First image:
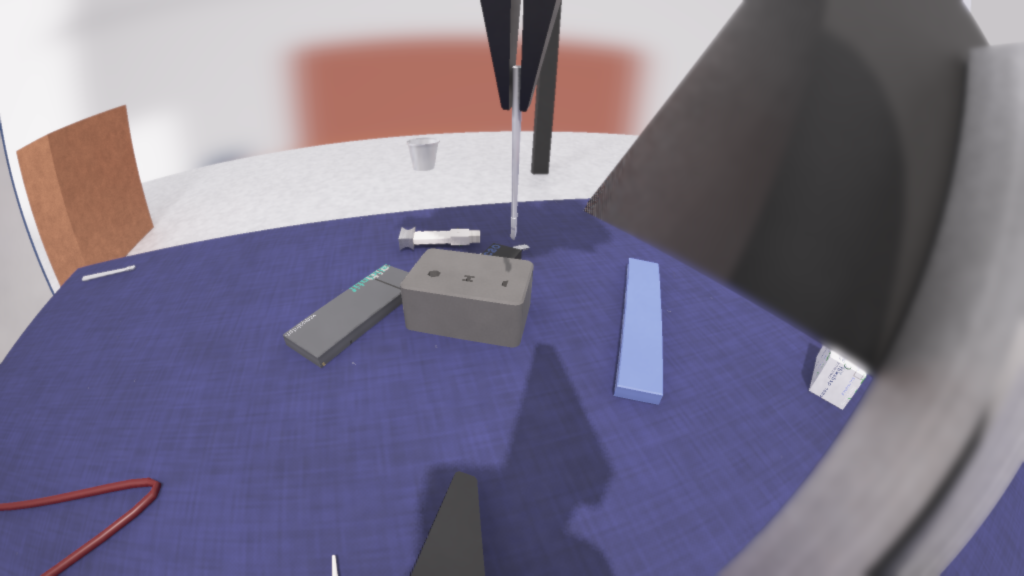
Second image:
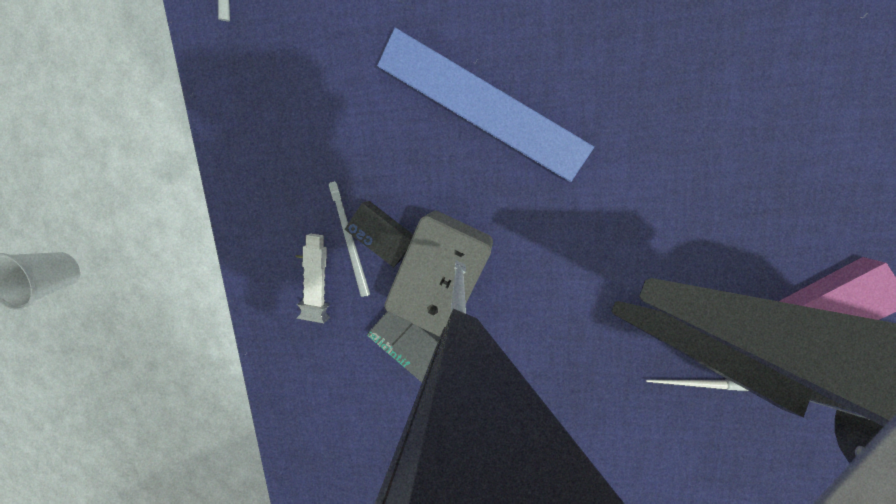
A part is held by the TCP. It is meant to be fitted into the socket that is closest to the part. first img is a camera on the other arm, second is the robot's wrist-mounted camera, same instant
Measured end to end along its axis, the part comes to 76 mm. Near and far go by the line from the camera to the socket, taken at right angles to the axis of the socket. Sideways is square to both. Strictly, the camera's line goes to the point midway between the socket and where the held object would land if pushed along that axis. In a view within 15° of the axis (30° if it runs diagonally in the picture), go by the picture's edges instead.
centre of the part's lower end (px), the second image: (459, 263)
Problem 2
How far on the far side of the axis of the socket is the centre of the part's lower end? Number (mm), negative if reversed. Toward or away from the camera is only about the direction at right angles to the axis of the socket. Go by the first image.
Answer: -3.3
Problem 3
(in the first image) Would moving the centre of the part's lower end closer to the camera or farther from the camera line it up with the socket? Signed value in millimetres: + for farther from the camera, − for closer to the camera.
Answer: 3.3
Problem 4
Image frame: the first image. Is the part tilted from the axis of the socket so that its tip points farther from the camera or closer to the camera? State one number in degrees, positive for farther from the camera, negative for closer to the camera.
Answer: 8
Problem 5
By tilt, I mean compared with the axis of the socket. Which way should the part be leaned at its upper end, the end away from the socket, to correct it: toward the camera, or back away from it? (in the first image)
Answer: Back away from it
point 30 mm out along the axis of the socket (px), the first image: (507, 228)
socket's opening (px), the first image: (504, 283)
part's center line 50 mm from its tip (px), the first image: (516, 131)
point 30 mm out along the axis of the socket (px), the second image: (450, 268)
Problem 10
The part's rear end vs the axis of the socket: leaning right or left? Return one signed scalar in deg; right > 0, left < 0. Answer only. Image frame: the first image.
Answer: -1
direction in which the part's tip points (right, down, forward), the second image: [0.04, -0.29, 0.96]
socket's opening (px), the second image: (458, 253)
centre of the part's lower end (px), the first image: (513, 237)
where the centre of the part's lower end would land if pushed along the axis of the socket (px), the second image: (466, 250)
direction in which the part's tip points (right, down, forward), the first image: [-0.02, 0.76, 0.65]
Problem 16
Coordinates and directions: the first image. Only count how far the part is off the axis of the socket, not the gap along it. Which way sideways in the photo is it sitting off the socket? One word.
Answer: right
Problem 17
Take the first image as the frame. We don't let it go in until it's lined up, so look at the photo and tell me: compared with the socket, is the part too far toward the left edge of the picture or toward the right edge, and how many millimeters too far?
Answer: Toward the right edge, 3.0 mm
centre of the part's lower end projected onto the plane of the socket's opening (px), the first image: (510, 287)
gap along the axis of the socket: 27.1 mm
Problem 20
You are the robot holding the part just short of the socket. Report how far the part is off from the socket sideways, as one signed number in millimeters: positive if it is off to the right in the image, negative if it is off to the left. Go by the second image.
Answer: +2.6 mm
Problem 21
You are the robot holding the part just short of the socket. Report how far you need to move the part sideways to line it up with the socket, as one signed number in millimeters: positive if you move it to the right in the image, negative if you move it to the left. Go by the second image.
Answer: -2.6 mm
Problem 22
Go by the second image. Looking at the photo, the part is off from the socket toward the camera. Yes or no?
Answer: Yes
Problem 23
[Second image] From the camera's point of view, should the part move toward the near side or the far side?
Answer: Toward the far side.
